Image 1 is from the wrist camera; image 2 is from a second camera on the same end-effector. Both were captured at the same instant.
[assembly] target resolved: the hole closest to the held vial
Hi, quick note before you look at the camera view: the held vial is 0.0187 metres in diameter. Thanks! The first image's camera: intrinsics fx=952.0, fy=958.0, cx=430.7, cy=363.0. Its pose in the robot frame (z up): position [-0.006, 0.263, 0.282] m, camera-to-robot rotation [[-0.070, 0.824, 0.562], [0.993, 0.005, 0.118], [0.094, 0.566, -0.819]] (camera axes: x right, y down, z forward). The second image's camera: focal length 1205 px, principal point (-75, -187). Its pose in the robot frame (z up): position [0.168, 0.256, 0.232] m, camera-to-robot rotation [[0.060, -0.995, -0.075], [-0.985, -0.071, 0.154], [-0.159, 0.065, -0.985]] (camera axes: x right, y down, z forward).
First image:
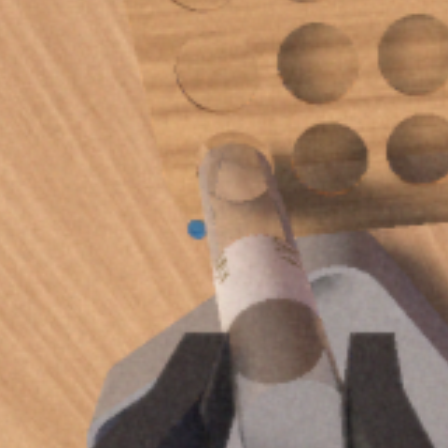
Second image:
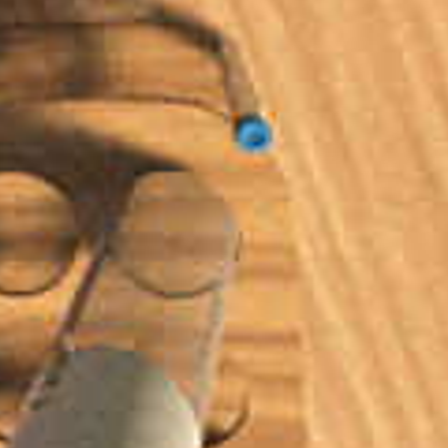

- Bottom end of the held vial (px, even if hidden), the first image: (235, 176)
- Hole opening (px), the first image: (235, 168)
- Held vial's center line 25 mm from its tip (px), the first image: (245, 217)
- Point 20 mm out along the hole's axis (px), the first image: (229, 202)
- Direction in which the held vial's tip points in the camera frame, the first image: [-0.26, -0.54, 0.80]
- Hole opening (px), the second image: (173, 235)
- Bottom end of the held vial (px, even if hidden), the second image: (174, 229)
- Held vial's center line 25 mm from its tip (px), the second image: (150, 306)
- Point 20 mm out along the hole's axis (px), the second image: (180, 295)
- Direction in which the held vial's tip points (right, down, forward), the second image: [0.32, -0.08, 0.94]
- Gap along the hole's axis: 1.6 mm
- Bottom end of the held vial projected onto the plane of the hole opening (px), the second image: (173, 225)
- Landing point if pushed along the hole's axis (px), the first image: (235, 174)

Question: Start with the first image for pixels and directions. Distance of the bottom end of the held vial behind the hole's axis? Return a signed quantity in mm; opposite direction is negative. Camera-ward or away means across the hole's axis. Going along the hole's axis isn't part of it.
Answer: 1.5

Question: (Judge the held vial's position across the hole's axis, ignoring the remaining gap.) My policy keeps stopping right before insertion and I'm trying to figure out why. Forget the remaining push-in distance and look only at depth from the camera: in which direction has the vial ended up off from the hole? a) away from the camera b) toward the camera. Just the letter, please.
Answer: a

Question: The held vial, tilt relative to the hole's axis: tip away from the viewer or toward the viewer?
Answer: Away

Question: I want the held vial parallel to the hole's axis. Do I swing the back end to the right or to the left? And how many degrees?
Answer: 9.0 deg left
